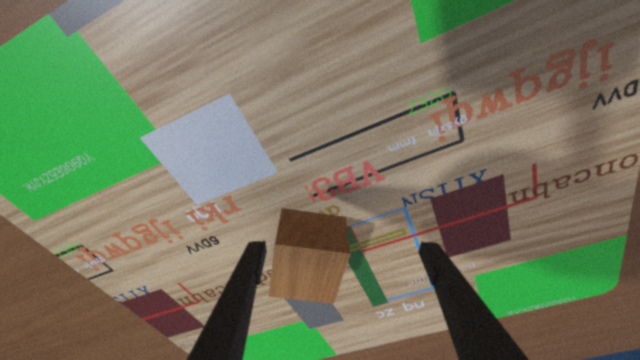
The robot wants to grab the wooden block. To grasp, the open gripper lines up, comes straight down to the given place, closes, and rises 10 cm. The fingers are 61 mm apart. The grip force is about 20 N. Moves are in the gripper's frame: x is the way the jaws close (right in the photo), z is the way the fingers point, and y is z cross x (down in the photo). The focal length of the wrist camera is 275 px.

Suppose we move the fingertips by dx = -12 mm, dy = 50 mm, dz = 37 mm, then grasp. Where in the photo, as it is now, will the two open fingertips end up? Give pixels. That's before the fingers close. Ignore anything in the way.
[263, 261] and [363, 261]

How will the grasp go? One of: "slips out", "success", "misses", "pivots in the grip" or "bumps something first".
success
